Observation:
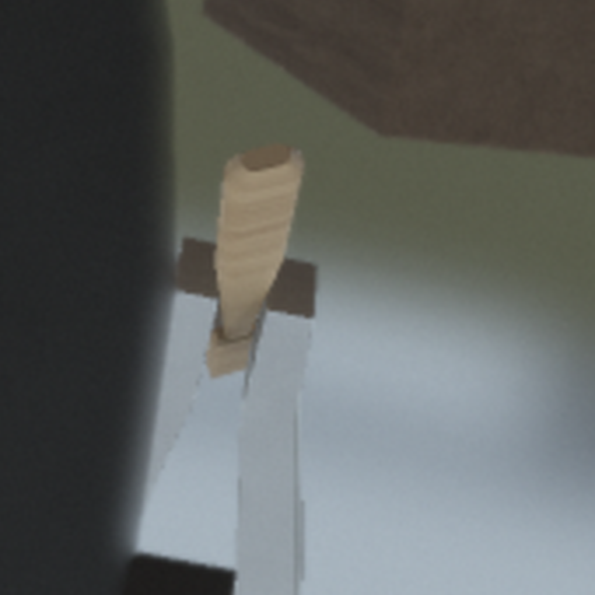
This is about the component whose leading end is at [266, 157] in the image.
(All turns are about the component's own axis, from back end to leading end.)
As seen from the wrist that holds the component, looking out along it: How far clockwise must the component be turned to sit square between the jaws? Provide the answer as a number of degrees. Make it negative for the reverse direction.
-26.6

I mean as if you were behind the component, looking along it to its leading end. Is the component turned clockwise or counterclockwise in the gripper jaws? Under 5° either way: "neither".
clockwise

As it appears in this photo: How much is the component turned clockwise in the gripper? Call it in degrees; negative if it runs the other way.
-26.6

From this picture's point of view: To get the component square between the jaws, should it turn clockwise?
yes

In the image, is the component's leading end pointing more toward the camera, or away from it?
toward
